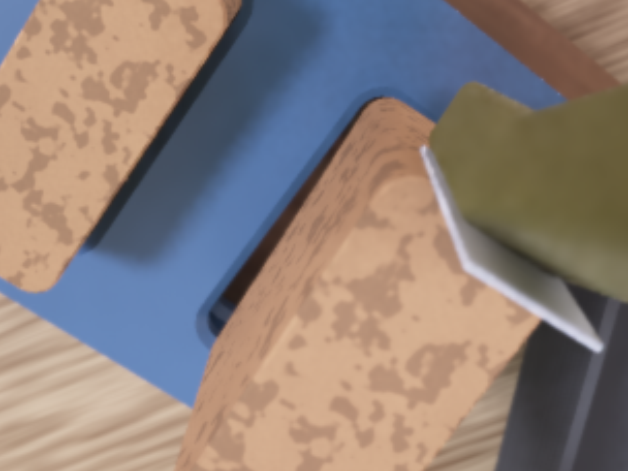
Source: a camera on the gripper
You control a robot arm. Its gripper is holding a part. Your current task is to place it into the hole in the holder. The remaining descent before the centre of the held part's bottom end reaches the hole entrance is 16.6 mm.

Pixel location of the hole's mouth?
[335, 252]

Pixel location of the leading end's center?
[344, 268]

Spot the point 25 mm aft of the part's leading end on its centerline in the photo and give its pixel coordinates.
[345, 326]

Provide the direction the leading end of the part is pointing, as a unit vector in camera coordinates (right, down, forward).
[0.00, -0.37, 0.93]

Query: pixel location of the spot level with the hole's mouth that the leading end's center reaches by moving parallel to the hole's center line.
[342, 235]

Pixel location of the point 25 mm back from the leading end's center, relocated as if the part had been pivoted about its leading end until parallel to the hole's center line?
[350, 332]

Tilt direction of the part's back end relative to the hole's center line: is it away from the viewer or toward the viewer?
Toward

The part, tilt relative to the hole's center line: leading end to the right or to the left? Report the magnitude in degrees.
Right, 1°

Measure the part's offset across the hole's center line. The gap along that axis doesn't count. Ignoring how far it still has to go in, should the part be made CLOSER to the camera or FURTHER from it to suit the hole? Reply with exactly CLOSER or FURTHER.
FURTHER

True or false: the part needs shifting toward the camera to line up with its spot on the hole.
False

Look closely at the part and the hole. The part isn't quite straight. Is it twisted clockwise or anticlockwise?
anticlockwise
